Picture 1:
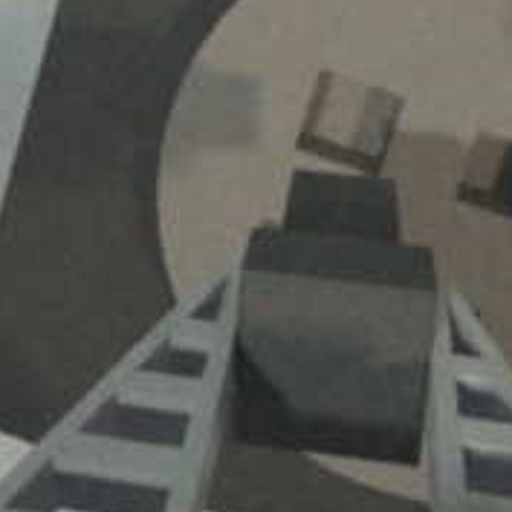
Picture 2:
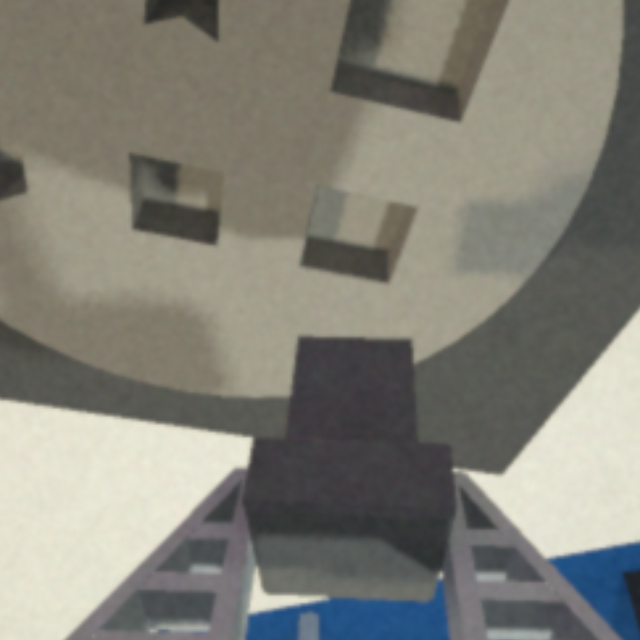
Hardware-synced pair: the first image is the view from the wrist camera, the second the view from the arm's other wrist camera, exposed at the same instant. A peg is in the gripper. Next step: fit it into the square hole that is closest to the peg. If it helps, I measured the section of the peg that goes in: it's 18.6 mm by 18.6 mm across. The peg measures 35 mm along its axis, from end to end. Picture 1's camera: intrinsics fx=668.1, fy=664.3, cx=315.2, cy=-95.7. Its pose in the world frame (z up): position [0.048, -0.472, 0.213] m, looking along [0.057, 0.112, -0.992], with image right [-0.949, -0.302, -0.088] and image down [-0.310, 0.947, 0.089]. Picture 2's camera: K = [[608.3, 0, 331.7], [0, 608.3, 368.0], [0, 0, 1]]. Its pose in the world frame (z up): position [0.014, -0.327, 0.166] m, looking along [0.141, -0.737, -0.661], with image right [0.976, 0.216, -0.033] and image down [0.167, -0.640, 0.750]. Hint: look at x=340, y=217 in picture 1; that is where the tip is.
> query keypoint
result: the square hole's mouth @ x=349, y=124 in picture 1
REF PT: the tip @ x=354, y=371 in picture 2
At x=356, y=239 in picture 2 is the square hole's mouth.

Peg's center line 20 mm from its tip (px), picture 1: x=335, y=294
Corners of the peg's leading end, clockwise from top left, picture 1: x=299, y=171, x=389, y=181, x=381, y=263, x=293, y=252
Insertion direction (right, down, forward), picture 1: [0.09, -0.09, 0.99]
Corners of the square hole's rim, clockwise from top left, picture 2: x=318, y=187, x=417, y=208, x=388, y=284, x=299, y=266
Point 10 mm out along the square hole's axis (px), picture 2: x=355, y=268
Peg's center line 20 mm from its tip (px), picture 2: x=351, y=467
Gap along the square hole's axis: 39 mm
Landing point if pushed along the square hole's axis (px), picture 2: x=355, y=235
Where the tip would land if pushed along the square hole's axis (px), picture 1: x=349, y=127

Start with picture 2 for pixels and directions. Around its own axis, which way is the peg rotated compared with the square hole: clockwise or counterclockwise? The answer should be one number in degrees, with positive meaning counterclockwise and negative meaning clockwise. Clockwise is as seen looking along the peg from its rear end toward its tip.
13.3

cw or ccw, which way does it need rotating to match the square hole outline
cw

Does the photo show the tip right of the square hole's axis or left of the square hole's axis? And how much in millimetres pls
0 mm

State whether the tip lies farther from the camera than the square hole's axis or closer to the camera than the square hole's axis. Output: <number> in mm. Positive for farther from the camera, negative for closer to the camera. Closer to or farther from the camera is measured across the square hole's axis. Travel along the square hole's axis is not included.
-1
